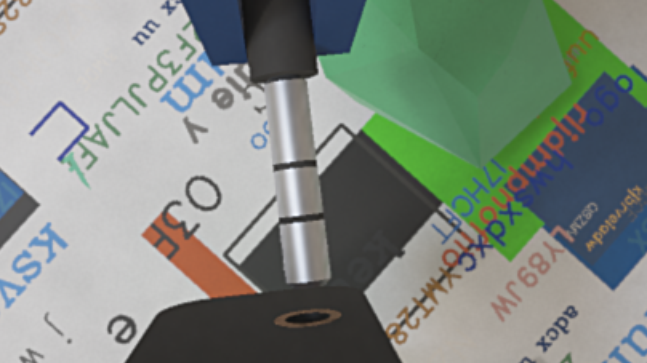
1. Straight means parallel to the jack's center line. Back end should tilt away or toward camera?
toward

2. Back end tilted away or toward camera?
away

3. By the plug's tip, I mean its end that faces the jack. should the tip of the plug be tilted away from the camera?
yes

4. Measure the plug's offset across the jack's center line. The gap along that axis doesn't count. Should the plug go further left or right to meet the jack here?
left

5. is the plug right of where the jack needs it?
yes

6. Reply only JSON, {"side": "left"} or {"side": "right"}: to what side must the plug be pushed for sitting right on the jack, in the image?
{"side": "left"}
